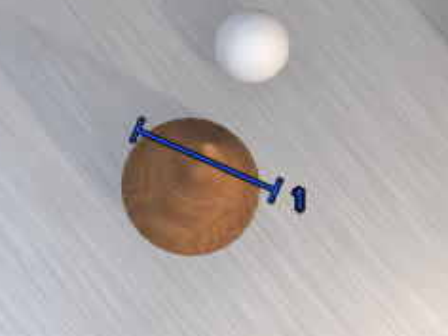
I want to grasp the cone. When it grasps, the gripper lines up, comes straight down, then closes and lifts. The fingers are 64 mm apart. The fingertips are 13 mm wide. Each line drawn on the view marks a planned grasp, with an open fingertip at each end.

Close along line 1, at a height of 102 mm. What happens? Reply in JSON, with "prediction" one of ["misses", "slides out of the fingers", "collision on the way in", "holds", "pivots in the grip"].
{"prediction": "holds"}
